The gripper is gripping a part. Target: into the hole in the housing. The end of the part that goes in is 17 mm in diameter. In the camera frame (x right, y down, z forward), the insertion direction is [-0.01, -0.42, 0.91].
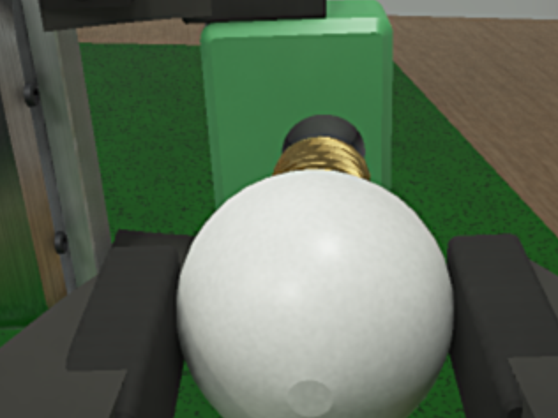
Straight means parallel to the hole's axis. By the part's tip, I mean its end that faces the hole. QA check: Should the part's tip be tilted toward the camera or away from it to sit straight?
The tip should be tilted 2° toward the camera.
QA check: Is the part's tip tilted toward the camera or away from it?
The tip is tilted 2° away from the camera.
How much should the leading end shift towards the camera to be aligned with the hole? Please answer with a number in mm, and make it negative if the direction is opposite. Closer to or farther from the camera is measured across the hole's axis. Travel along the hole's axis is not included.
-8.9
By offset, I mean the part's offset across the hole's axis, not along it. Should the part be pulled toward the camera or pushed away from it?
pushed
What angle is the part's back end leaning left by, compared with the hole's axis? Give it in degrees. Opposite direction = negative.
3
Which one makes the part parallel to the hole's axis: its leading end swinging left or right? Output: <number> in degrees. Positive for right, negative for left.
-3
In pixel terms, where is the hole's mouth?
(323, 153)
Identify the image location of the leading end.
(320, 180)
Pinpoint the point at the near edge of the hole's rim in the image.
(320, 114)
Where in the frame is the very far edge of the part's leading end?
(323, 220)
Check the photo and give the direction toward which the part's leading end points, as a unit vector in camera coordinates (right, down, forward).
[0.04, -0.39, 0.92]
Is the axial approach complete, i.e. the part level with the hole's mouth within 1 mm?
No
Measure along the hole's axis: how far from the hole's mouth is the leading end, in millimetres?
30.2 mm
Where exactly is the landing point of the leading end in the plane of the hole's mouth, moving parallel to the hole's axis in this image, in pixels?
(316, 114)
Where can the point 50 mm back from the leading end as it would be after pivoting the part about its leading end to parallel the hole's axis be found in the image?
(333, 385)
